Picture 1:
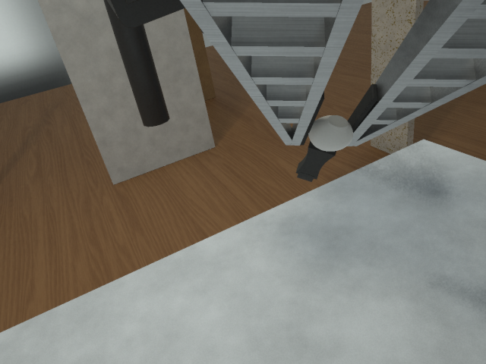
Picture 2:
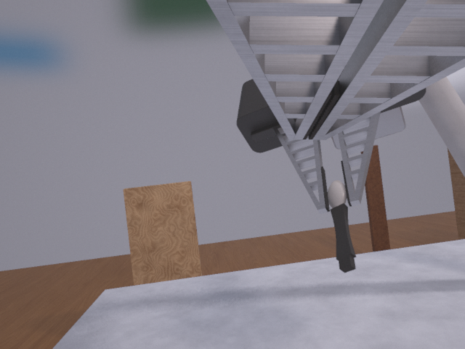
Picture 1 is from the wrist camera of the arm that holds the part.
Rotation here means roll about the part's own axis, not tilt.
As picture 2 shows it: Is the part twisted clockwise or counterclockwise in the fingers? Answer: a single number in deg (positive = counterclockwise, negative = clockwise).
17
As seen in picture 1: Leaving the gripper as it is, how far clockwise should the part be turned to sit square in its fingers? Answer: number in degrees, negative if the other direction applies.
-17
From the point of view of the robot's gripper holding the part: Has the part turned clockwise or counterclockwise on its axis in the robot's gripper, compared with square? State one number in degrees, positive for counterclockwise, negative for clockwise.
-17
